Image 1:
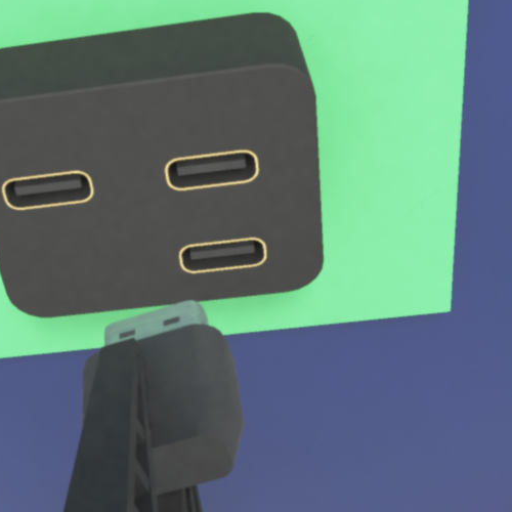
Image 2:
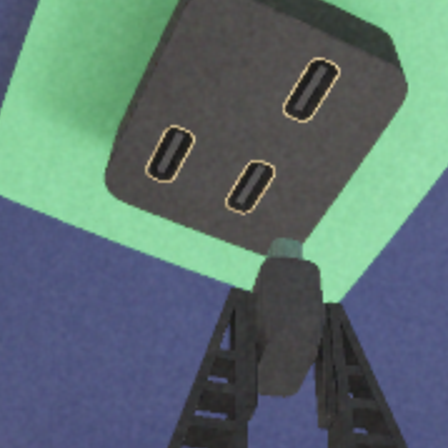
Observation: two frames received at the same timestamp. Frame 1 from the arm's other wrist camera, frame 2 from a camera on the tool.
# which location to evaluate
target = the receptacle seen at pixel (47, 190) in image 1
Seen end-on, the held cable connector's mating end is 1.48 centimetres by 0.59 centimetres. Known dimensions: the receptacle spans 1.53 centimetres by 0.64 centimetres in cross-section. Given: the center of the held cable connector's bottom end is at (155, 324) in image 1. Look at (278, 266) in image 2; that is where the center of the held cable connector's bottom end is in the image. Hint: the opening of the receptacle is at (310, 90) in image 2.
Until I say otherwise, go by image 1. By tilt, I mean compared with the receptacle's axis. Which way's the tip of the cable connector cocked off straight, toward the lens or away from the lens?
Away
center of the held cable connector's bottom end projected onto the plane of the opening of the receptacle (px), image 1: (149, 172)
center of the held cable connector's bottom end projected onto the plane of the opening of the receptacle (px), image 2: (276, 155)
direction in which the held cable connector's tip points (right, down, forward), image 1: [0.00, -0.53, 0.85]
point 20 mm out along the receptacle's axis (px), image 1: (39, 269)
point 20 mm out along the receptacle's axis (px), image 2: (316, 144)
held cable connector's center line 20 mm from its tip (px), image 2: (282, 350)
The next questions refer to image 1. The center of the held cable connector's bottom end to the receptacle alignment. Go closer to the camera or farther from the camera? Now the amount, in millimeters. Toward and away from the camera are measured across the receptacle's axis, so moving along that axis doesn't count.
farther, 4.8 mm
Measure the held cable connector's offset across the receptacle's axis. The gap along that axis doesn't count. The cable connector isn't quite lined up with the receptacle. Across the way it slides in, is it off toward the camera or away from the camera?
toward
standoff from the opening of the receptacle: 35.5 mm
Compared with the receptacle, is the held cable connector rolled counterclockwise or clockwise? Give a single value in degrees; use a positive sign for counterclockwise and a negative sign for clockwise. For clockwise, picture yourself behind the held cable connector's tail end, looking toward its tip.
13
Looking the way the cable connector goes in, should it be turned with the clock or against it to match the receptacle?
With it
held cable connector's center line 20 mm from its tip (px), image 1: (163, 441)
